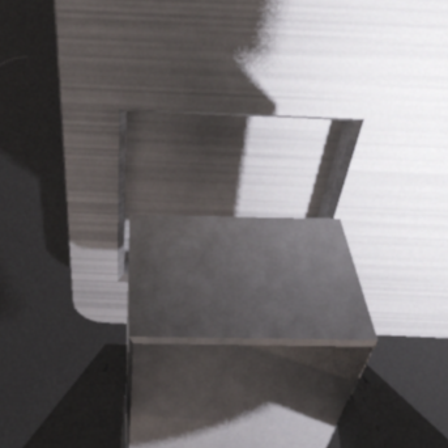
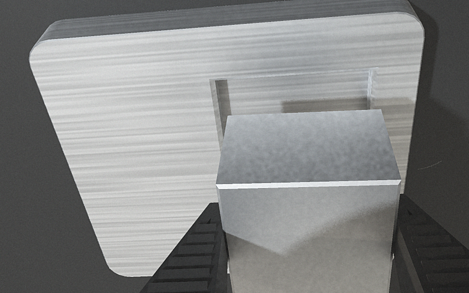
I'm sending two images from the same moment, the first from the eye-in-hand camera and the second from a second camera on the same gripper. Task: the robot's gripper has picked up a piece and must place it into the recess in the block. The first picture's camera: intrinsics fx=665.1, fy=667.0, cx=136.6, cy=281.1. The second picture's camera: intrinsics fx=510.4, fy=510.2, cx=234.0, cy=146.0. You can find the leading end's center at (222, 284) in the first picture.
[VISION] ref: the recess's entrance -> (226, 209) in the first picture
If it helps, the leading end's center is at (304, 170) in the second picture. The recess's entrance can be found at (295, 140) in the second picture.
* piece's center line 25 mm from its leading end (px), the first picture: (235, 398)
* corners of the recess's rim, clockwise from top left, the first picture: (126, 114), (355, 124), (307, 285), (123, 277)
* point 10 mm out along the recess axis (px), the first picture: (229, 242)
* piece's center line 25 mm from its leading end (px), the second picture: (307, 242)
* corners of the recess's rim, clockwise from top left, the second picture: (214, 82), (373, 71), (365, 190), (231, 196)
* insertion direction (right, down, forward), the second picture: [0.04, -0.61, 0.79]
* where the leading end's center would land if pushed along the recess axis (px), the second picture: (300, 129)
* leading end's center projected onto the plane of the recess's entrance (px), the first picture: (217, 223)
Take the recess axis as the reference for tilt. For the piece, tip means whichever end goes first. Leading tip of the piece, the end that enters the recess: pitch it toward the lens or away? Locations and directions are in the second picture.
Toward the lens
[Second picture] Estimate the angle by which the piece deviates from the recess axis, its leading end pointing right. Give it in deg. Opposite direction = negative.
2
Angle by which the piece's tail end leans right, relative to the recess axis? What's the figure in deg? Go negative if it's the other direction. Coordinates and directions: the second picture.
-2
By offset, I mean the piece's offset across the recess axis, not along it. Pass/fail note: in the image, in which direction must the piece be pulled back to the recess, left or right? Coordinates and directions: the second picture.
Left
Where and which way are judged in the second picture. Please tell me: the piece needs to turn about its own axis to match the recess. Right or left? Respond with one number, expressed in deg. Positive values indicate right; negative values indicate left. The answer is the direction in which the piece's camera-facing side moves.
0
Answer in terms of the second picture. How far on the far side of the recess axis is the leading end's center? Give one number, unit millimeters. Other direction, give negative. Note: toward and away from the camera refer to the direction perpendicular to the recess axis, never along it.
-4
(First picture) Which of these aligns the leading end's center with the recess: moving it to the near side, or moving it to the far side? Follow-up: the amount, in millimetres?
near side, 3 mm
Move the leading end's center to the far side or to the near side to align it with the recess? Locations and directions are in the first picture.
near side
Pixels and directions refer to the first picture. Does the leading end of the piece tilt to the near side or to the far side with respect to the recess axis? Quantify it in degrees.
near side, 3°
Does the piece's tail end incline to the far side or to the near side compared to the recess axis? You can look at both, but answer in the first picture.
far side
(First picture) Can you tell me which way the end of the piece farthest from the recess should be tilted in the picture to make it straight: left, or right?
Left
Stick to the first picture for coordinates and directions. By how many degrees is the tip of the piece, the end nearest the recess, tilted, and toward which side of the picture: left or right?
2° to the left
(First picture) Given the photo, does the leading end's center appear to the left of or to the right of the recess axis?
left
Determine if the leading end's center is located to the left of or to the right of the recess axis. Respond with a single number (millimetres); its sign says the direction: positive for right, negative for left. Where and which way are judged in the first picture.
-2
